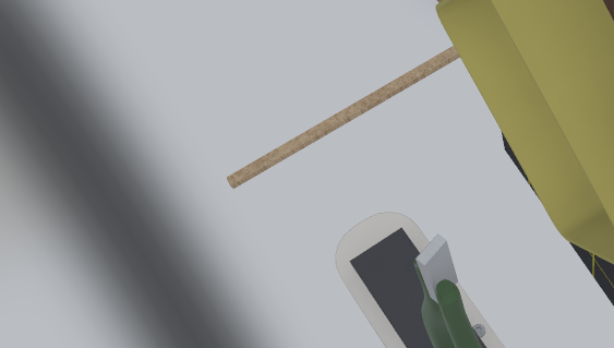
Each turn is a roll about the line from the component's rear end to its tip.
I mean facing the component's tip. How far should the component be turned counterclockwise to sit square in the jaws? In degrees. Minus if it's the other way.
-16
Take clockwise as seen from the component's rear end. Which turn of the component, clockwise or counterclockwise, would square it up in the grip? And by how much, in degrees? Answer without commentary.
counterclockwise, 16°
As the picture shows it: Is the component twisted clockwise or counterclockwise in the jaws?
counterclockwise
